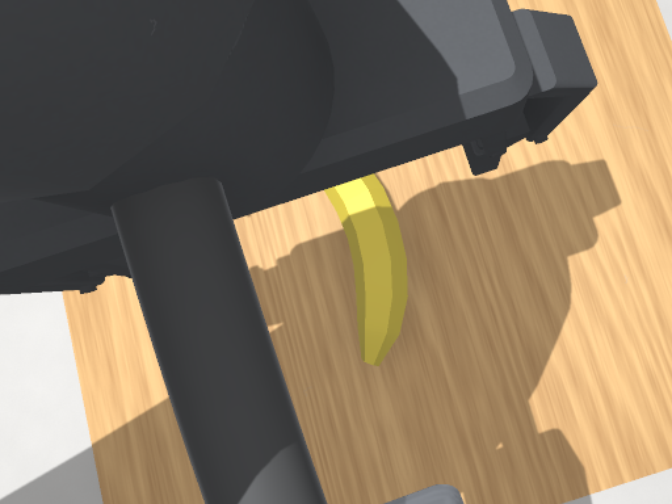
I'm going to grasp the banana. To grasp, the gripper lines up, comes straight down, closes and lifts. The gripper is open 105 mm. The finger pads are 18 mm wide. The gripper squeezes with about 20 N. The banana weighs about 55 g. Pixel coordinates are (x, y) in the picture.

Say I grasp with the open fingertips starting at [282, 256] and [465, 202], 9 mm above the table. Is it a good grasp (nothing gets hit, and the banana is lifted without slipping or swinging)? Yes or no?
Yes
